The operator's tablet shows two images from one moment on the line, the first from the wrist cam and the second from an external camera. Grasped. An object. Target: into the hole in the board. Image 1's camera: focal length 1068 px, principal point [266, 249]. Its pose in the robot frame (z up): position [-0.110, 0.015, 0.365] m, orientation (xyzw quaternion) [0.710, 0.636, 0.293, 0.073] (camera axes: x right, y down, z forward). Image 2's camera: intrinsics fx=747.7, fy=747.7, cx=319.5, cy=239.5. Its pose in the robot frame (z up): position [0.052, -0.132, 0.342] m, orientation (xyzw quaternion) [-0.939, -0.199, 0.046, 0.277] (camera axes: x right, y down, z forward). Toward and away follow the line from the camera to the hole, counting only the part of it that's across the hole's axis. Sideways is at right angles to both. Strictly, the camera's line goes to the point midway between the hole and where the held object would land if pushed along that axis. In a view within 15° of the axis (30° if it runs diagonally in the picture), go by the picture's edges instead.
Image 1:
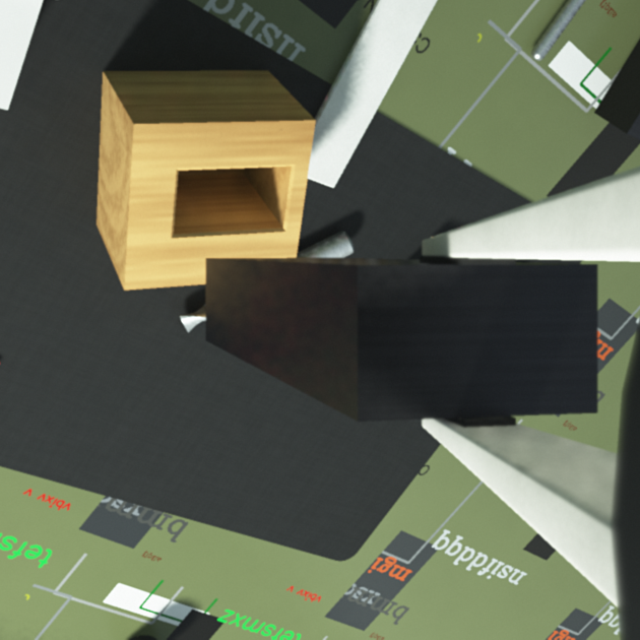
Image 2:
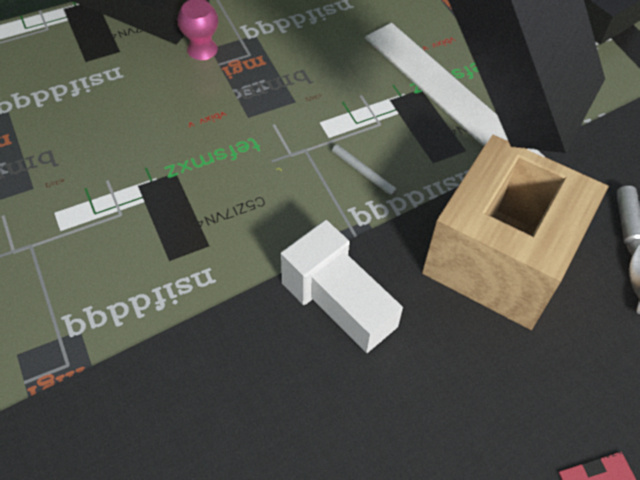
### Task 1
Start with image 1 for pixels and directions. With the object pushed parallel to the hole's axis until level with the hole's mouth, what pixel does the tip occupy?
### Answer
[211, 201]
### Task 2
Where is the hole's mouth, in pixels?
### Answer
[233, 201]
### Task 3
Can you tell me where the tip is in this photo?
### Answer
[273, 298]
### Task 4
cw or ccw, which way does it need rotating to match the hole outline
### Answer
ccw
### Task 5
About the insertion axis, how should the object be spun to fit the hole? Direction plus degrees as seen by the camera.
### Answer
CCW 2°
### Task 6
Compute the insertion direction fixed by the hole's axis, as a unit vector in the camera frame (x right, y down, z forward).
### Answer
[-0.32, -0.48, 0.82]
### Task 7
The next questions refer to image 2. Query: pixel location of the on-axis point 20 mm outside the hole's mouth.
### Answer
[536, 168]
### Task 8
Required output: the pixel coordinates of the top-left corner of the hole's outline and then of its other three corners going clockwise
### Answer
[519, 156], [564, 176], [532, 235], [485, 212]
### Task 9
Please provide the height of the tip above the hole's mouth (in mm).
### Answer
65
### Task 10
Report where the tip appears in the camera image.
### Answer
[557, 113]
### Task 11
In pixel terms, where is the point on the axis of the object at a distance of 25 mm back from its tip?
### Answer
[541, 67]
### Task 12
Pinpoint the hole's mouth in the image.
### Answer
[525, 194]
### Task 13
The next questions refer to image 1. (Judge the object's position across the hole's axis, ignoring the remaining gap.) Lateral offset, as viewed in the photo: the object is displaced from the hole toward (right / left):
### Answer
Left
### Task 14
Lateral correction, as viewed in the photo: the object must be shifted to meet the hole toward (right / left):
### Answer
Right
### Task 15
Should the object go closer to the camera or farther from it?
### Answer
Farther
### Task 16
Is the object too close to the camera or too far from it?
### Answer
Too close
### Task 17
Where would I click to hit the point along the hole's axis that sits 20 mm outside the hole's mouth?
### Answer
[251, 227]
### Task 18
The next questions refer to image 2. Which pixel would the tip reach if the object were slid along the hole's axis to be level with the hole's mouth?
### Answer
[518, 205]
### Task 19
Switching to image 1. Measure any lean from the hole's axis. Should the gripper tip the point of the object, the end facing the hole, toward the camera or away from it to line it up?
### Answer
Toward the camera
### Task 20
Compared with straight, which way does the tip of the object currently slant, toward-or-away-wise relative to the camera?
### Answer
Away from the camera
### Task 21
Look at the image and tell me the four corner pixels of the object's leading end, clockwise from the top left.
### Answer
[205, 257], [339, 257], [339, 338], [205, 340]
